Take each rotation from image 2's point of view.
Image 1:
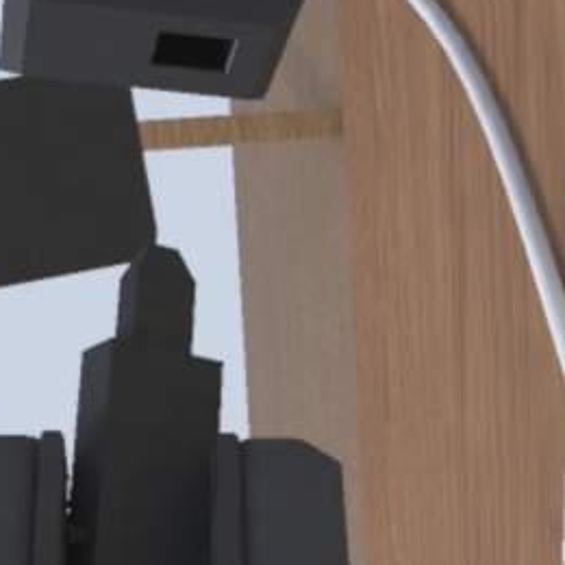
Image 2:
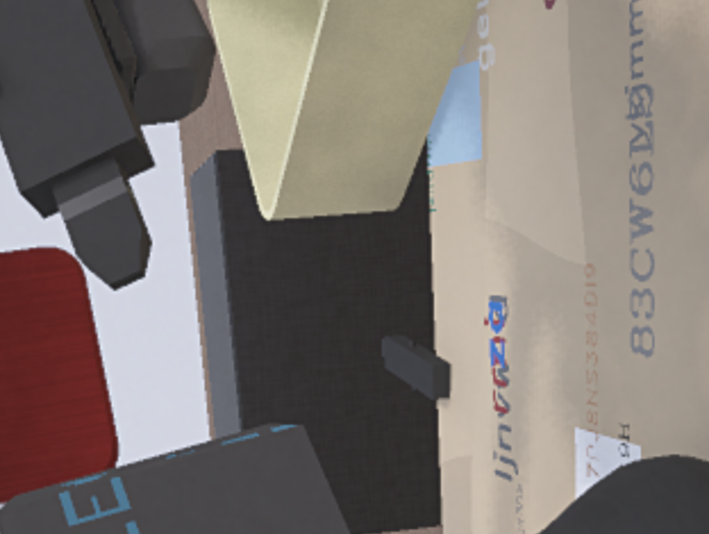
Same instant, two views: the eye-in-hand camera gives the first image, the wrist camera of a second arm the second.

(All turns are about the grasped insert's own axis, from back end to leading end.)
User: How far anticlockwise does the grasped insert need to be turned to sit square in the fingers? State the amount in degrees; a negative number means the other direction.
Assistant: -29
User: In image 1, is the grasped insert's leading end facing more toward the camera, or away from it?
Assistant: away
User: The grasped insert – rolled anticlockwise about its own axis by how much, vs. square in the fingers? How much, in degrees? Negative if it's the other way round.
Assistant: +29
